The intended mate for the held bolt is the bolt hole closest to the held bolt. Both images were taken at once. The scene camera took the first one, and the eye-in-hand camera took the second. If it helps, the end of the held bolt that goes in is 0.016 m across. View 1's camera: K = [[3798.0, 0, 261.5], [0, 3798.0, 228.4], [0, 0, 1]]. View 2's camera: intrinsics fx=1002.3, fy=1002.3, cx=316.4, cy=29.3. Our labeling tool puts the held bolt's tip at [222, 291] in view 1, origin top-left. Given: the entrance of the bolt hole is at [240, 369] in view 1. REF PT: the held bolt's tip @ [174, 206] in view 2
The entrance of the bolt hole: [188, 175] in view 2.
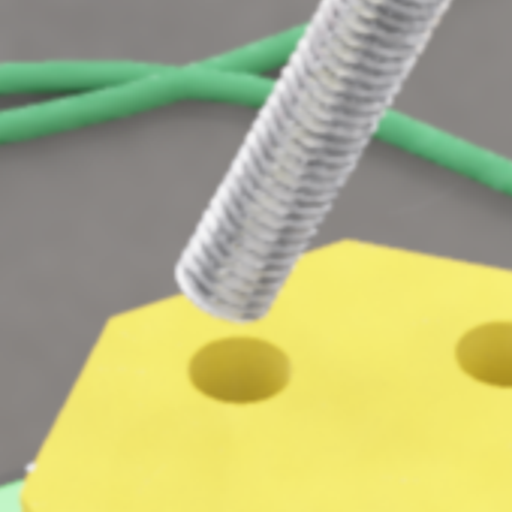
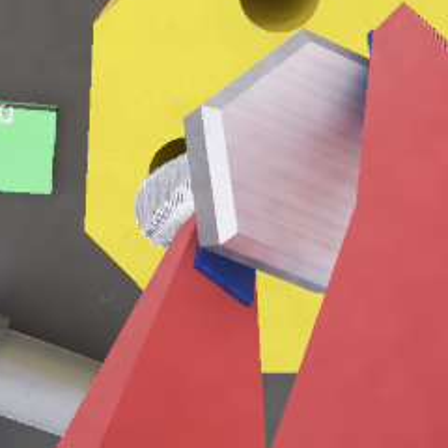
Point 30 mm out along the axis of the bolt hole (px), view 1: [240, 216]
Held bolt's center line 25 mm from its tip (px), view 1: [290, 170]
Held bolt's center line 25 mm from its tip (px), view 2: [202, 197]
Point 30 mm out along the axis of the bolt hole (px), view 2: [188, 225]
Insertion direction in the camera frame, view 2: [-0.12, -0.14, 0.98]
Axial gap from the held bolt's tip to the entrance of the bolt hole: 15 mm
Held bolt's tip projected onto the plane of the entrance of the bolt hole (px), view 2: [175, 184]
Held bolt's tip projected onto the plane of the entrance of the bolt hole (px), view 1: [222, 364]
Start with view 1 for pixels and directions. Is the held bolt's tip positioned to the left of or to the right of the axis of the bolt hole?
Left
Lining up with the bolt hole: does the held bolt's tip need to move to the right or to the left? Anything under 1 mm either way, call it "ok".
Right
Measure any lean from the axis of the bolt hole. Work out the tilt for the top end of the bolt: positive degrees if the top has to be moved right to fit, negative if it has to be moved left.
-24°
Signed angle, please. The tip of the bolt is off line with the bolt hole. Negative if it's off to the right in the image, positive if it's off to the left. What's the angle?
24°
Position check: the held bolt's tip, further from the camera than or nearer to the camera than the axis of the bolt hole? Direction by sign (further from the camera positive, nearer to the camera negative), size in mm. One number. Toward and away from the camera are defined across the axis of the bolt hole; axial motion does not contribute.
1
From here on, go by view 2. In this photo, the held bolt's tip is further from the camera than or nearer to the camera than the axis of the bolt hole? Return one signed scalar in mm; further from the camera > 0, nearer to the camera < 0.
2
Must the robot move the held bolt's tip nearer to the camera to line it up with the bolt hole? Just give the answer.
Yes
